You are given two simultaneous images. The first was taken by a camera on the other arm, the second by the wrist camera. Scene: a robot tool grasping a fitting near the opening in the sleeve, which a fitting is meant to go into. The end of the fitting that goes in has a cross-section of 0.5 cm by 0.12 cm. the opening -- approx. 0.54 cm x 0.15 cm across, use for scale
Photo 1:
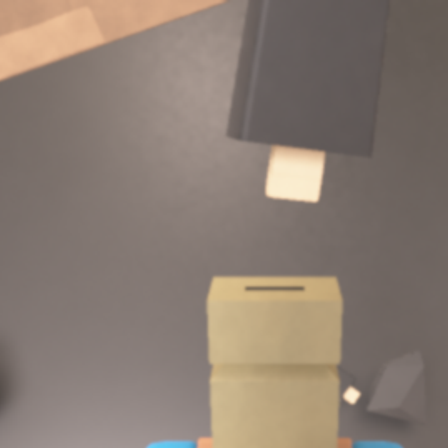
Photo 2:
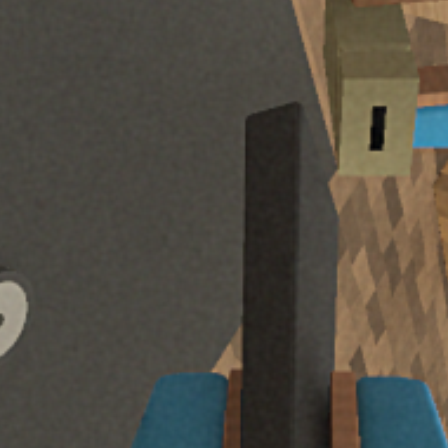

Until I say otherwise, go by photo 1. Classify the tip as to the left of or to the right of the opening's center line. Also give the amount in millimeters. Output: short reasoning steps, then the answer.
Tip at (291, 198), opening at (274, 288)
Gap along the axis ≈ 6.5 mm
Pushed straight in, it lands at (291, 264)
Its miss has a component of 16.2 px to the right
Scale that way ≈ 10.48 px/mm
Offset = 16.2 / 10.48 = 1.5 mm
So: 1.5 mm right
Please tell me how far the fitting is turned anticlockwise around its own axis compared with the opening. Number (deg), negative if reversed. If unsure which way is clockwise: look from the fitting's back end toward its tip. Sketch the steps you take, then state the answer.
Across its tip, its midline runs from (267, 195) to (315, 200)
Matched to the opening, that would run from (266, 194) to (317, 201)
So it's rolled about 18° anticlockwise
So: 18
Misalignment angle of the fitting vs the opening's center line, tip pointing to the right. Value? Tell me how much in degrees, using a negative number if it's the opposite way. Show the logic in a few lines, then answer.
Tip at (291, 198)
10 mm back along its center line: (307, 88)
If it were straight, that would be at (292, 87)
The difference has a component of 14.7 px to the right
At about 10.82 px/mm, that's 14.7 / 10.82 = 1.4 mm
Its back end leans asin(1.4 / 10) = 8° that way, so its tip points to the left
So: -8
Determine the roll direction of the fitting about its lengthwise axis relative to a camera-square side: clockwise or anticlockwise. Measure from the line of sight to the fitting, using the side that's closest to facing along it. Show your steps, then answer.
Across its tip, its midline runs from (267, 195) to (315, 200)
Square to the camera, that would run from (266, 194) to (317, 201)
So it's rolled about 20° anticlockwise
So: anticlockwise
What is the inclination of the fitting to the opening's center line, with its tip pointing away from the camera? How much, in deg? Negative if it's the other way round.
-3
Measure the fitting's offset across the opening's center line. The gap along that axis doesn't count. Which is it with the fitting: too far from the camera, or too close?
Too far from the camera, 9.1 mm.
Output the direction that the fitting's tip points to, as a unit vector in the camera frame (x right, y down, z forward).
[-0.14, 0.92, 0.36]
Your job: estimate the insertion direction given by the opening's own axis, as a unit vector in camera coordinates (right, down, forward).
[0.00, 0.91, 0.41]
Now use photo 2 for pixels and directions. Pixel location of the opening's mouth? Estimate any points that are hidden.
(377, 128)
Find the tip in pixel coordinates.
(294, 150)
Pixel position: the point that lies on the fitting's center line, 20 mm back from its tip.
(291, 250)
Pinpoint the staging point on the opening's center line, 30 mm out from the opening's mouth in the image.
(411, 315)
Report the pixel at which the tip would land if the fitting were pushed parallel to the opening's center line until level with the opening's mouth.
(291, 115)
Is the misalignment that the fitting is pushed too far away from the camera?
No
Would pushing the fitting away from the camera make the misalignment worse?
No
